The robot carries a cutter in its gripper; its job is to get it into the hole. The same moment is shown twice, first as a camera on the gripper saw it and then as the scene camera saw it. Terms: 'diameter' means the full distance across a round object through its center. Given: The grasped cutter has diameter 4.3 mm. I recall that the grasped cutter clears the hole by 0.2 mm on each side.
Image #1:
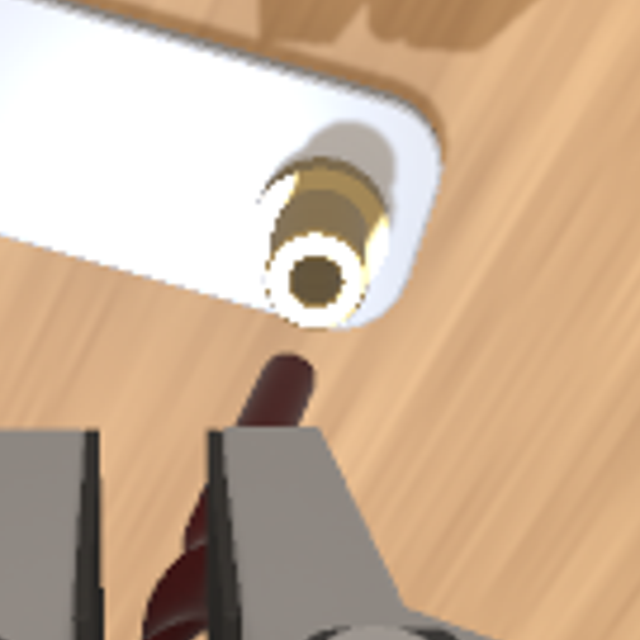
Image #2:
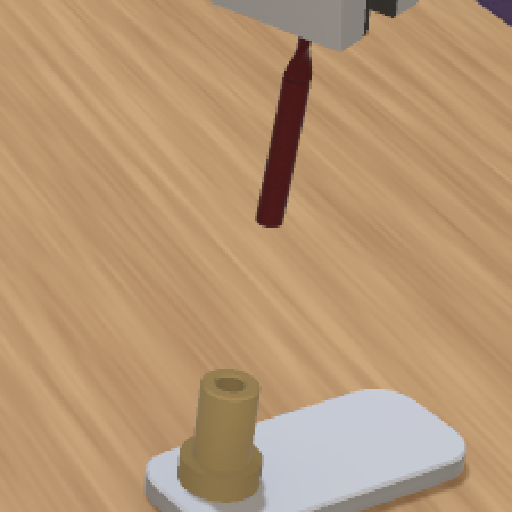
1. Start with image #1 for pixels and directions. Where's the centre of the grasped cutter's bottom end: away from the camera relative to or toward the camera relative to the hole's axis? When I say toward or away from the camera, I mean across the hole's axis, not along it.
toward

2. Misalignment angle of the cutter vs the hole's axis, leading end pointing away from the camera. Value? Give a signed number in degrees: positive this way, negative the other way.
-1

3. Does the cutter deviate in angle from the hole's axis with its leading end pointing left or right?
right

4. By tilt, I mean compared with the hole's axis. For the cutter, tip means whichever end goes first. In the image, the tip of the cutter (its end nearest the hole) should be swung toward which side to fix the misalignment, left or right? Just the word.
left
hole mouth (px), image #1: (315, 281)
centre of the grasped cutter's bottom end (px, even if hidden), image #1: (289, 376)
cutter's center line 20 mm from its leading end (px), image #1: (239, 485)
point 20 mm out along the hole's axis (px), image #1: (309, 357)
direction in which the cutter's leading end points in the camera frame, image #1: [0.22, -0.43, 0.88]
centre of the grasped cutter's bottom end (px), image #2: (268, 223)
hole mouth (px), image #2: (230, 383)
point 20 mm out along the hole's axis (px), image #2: (244, 279)
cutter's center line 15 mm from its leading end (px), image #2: (286, 135)
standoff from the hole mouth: 30.7 mm
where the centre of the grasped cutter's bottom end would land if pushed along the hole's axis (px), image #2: (247, 385)
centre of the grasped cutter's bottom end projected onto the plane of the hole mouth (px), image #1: (302, 257)
